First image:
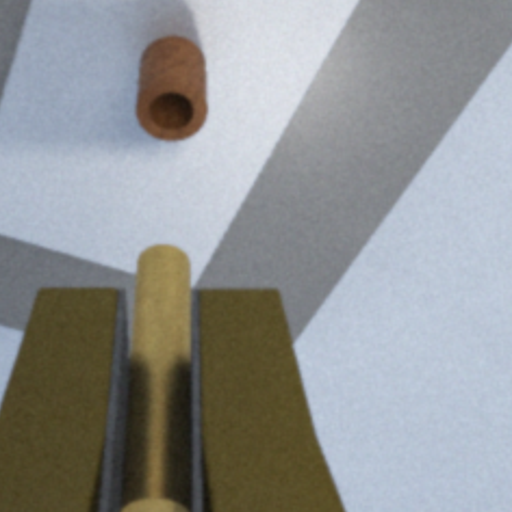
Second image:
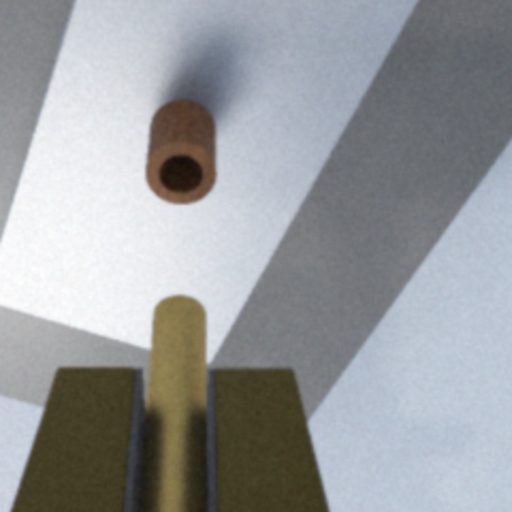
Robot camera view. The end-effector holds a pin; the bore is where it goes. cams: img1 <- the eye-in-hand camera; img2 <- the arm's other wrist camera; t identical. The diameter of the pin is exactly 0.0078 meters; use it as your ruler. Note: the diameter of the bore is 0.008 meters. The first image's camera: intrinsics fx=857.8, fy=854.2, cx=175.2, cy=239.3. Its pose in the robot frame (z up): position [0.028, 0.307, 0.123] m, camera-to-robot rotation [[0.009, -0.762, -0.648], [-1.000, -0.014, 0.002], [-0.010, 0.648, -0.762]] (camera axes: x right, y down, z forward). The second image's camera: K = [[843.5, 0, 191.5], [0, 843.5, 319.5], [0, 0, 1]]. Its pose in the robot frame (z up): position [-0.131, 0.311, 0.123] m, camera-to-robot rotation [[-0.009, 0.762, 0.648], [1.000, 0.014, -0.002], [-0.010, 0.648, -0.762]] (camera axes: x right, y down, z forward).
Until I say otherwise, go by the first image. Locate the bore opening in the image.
(171,111)
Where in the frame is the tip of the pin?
(163,264)
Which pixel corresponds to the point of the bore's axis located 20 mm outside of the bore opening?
(170,177)
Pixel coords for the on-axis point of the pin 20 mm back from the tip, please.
(160,369)
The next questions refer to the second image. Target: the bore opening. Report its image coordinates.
(180,174)
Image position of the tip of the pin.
(179,315)
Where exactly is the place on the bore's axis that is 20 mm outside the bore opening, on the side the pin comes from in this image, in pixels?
(178,238)
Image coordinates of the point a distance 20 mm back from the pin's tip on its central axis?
(176,419)
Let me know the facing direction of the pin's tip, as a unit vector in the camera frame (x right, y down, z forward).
[0.01, -0.65, 0.76]
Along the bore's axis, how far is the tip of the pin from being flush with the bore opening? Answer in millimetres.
40.1 mm
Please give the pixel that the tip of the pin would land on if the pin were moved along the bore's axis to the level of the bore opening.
(184,170)
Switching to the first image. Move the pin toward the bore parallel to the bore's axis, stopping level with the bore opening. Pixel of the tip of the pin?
(168,115)
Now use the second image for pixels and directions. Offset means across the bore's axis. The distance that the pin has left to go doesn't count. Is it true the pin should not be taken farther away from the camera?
No
